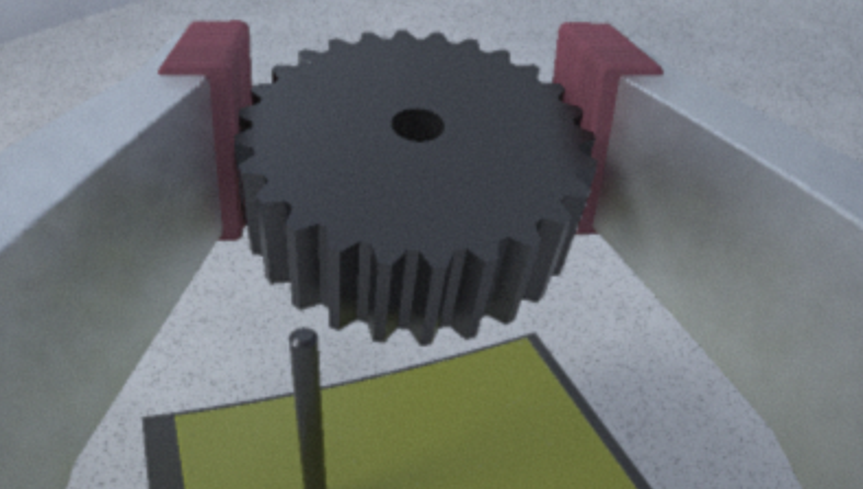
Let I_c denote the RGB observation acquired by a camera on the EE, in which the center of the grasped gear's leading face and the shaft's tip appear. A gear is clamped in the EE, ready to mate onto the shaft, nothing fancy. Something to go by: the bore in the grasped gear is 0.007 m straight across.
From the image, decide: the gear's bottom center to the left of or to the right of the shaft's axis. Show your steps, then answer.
Bottom at (409, 206), shaft at (303, 333)
Gap along the axis ≈ 29.1 mm
Pushed straight on, it lands at (402, 348)
Its miss has a component of 99.8 px to the right
Scale that way ≈ 5.89 px/mm
Offset = 99.8 / 5.89 = 16.9 mm
Final answer: Right
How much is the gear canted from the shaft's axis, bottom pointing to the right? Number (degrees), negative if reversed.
-1
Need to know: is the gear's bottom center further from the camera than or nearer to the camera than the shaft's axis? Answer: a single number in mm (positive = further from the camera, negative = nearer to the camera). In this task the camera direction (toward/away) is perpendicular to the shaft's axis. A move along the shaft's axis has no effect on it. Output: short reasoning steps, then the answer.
Bottom at (409, 206), shaft at (303, 333)
Gap along the axis ≈ 29.1 mm
Pushed straight on, it lands at (402, 348)
Its miss has a component of 16.0 px nearer to the camera
Scale that way ≈ 4.07 px/mm
Offset = 16.0 / 4.07 = 3.9 mm
Final answer: -3.9
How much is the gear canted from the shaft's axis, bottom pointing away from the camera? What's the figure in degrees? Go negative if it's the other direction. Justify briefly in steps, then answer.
If it were straight, the gear would be seen about 56° from end-on
It's seen about 44° from end-on
Its rear end leans 56 - 44 = 12° nearer to the camera, so its bottom points further from the camera
Final answer: +12
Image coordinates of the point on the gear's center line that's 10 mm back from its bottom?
(415, 154)
